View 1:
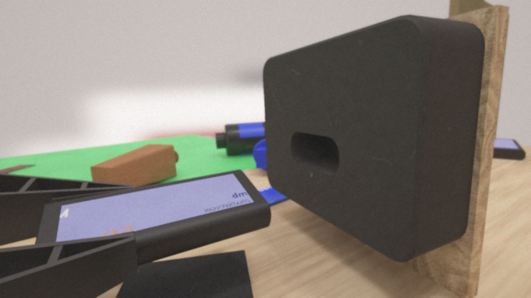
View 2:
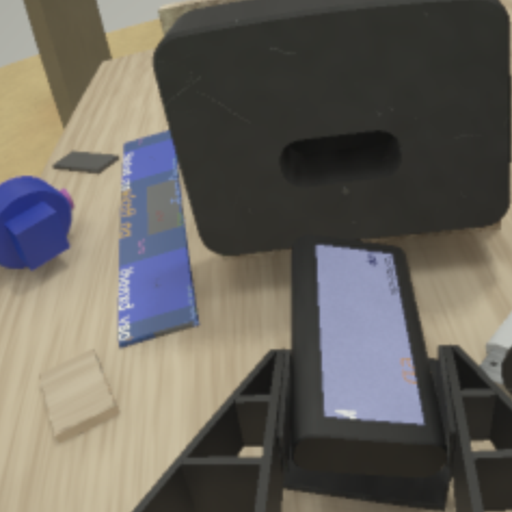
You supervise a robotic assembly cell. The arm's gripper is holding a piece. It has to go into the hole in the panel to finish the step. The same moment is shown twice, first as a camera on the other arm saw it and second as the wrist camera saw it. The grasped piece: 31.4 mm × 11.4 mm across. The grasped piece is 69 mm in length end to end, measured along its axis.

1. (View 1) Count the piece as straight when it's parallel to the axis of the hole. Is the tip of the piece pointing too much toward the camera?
No
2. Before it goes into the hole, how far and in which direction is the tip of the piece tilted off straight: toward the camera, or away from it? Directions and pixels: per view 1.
2° away from the camera
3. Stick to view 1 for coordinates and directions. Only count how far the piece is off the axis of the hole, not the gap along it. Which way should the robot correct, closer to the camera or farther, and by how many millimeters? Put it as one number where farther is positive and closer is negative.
-4.5 mm
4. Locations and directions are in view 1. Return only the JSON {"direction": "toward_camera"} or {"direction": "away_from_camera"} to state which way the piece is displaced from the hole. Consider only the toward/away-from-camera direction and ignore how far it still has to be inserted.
{"direction": "away_from_camera"}
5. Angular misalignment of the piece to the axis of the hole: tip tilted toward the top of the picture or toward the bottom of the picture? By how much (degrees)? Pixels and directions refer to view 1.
1 deg up
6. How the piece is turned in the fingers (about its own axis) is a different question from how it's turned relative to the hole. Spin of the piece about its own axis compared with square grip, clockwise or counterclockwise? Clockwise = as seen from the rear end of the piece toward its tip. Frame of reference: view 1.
Clockwise
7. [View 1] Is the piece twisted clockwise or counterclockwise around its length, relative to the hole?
Clockwise
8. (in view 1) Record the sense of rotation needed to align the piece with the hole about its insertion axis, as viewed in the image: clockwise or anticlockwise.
anticlockwise
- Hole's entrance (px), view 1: [311, 151]
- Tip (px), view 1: [252, 195]
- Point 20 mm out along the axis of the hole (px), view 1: [272, 157]
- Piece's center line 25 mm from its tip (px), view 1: [192, 210]
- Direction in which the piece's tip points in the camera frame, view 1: [0.88, -0.13, 0.46]
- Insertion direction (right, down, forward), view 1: [0.90, -0.12, 0.43]
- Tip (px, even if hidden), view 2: [349, 256]
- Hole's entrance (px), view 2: [340, 159]
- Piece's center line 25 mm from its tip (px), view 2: [355, 315]
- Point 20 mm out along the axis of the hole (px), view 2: [341, 192]
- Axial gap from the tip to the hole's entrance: 29.6 mm
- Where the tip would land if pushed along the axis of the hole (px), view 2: [347, 201]
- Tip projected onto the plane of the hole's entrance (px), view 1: [312, 183]
